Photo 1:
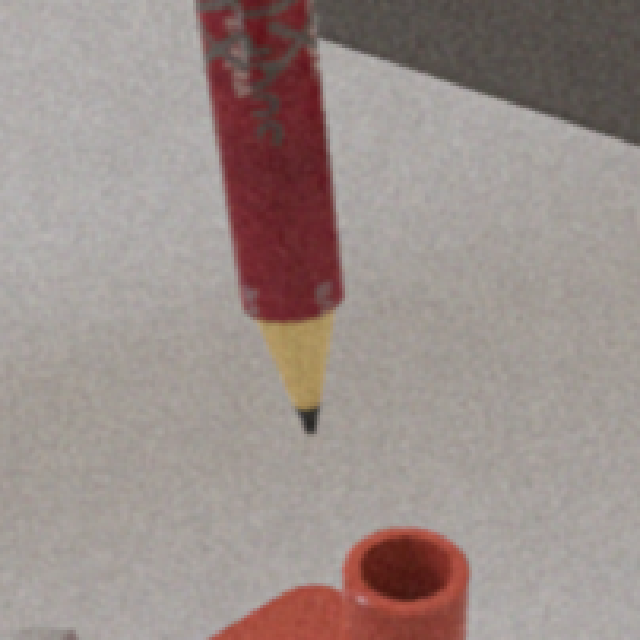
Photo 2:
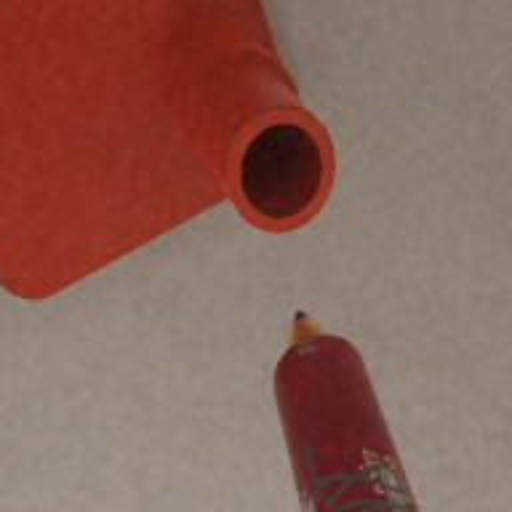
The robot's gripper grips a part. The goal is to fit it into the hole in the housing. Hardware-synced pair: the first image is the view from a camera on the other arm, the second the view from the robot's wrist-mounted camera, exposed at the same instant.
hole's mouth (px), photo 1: (406, 567)
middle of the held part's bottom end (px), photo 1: (311, 432)
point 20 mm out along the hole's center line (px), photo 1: (408, 457)
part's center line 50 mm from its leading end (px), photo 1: (261, 60)
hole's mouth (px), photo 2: (281, 172)
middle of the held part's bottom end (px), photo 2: (299, 315)
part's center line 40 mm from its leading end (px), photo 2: (343, 460)
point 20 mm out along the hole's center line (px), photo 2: (310, 210)
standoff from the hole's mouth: 2.55 cm
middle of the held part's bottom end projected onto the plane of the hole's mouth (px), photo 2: (265, 257)
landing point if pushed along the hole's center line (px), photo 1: (315, 575)

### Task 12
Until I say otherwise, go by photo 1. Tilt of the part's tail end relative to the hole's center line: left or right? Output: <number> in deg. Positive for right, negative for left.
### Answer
-5

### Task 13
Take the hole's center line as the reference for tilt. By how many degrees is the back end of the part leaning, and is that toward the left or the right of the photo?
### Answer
5°, toward the left.

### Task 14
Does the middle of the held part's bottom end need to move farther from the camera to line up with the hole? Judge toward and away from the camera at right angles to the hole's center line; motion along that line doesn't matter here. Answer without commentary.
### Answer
yes

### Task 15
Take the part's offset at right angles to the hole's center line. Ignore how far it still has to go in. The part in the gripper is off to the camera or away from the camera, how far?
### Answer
To the camera, 1.5 mm.

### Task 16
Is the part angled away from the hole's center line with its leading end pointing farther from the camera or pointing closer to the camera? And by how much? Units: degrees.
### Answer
closer, 4 degrees
